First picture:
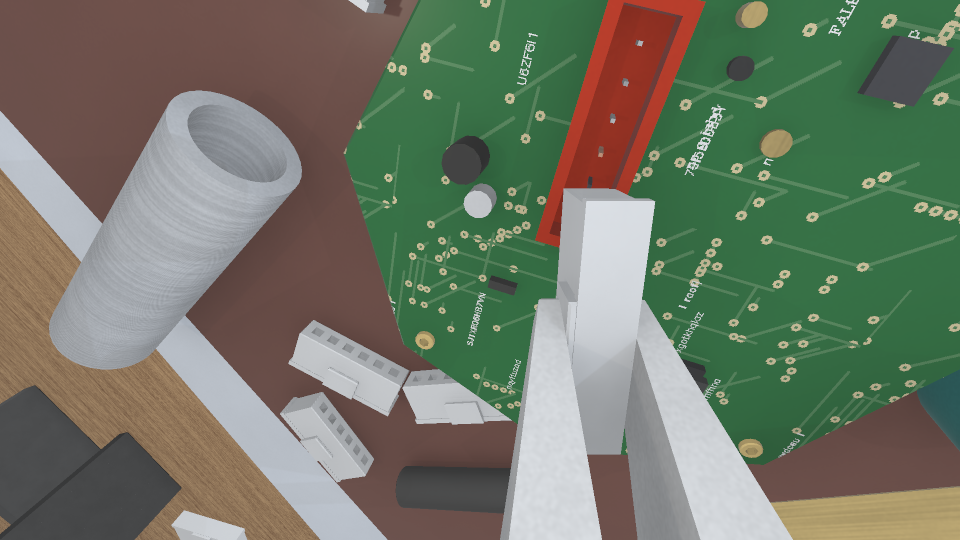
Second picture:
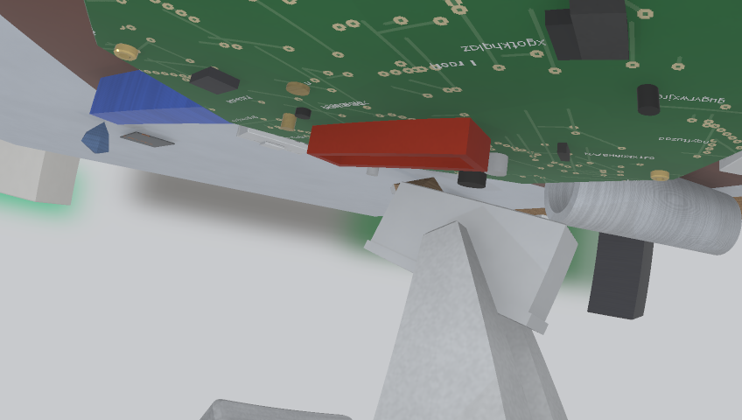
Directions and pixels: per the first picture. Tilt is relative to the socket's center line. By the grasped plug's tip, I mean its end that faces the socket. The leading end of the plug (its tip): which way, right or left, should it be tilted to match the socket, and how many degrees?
Right, 15°
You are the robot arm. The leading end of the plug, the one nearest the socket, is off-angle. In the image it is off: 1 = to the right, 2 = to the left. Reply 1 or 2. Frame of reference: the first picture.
2
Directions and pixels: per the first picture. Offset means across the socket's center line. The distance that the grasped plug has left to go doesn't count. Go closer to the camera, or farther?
Closer.
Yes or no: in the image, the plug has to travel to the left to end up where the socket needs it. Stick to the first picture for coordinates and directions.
No
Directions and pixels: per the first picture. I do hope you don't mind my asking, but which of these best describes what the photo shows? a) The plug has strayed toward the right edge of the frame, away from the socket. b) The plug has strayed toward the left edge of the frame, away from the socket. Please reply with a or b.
b
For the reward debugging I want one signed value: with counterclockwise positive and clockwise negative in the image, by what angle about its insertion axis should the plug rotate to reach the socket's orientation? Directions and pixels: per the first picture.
-13°
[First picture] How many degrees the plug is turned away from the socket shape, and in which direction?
13° counterclockwise
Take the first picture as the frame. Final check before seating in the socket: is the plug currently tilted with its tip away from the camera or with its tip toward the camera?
It is tilted with its tip 9° away from the camera.
